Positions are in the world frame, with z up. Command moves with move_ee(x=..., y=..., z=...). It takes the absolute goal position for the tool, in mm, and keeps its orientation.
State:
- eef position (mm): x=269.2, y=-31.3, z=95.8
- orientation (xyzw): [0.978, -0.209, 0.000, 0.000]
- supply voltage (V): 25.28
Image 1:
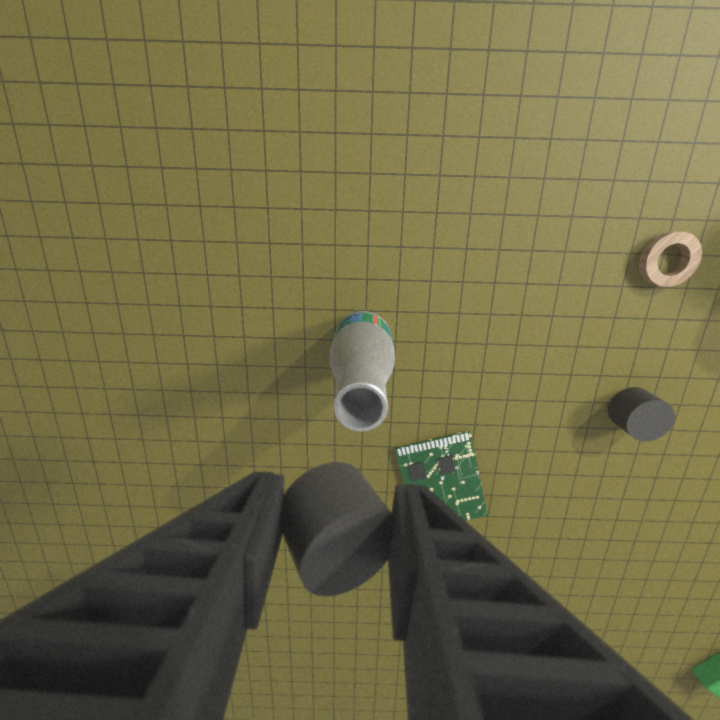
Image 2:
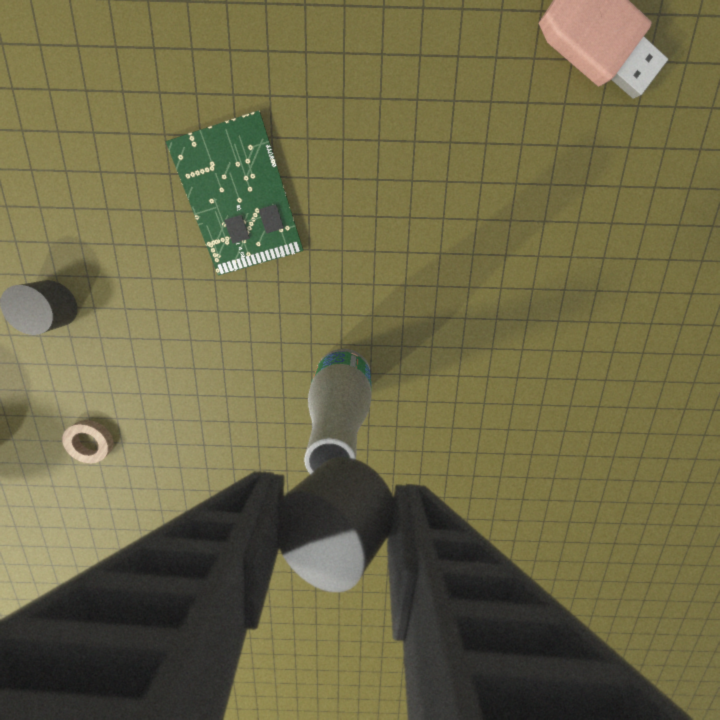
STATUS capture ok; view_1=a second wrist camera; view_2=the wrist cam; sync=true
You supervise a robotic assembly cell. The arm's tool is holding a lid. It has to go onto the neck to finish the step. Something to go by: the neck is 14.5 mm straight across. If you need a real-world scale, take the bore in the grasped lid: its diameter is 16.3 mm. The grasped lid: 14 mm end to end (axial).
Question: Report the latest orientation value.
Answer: [0.978, -0.209, 0.000, 0.000]

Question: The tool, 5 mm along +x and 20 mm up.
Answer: move_ee(x=274.2, y=-31.3, z=115.8)

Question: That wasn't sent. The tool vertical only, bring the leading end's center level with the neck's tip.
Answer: move_ee(x=269.2, y=-31.3, z=69.6)
